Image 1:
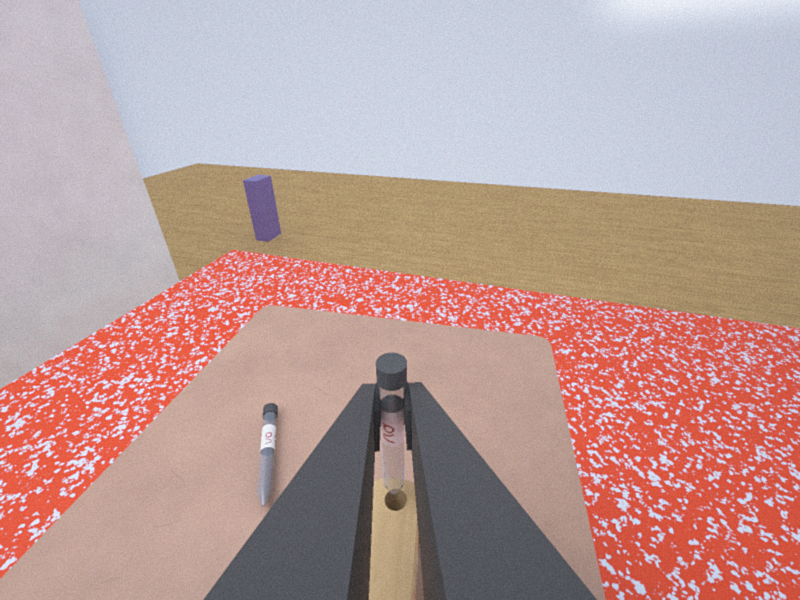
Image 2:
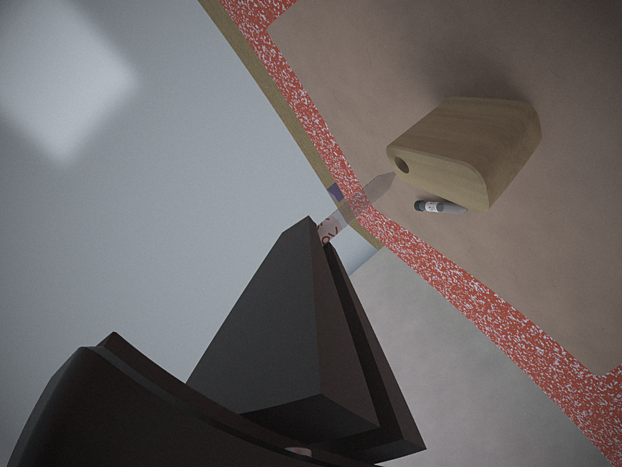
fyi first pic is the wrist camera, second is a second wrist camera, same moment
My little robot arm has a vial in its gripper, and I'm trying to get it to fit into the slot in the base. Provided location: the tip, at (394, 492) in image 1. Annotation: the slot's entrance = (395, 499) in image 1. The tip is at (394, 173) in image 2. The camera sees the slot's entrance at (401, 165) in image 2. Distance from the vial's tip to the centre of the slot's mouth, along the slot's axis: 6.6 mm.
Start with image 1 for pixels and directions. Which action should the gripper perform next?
Shift the vial 1 mm right. Then guide it straight in.
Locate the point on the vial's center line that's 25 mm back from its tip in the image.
(393, 458)
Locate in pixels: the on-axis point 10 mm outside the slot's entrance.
(395, 487)
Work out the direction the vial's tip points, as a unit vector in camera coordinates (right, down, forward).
[0.00, 0.85, 0.53]
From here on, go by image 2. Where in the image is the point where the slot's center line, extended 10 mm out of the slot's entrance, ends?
(388, 176)
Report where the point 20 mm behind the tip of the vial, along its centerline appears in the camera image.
(366, 197)
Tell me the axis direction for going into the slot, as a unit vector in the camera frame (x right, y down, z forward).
[0.77, -0.64, 0.03]
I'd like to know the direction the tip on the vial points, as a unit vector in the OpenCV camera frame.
[0.77, -0.64, 0.03]
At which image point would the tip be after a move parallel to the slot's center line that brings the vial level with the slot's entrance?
(402, 166)
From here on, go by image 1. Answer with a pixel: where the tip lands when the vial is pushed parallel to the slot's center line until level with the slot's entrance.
(394, 500)
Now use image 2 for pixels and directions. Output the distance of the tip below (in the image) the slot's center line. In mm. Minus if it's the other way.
1
